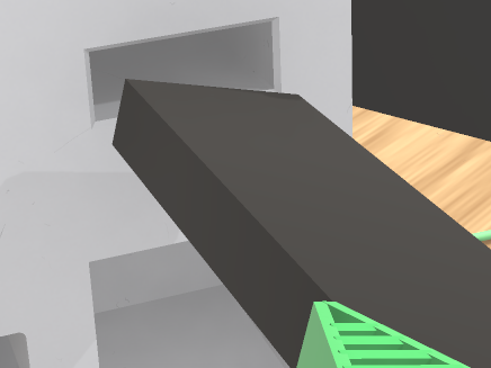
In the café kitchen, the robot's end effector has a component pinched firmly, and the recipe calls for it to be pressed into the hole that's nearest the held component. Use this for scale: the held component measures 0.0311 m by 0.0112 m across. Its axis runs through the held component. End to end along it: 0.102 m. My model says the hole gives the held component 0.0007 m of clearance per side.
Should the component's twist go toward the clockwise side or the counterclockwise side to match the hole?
counterclockwise
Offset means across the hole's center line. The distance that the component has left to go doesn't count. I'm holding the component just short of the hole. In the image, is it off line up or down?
down
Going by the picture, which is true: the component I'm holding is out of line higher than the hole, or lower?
lower
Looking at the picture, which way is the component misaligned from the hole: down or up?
Down
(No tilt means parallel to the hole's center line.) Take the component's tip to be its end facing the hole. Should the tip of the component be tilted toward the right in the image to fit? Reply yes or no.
yes
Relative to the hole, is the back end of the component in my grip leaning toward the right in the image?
Yes
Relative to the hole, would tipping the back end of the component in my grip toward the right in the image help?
No
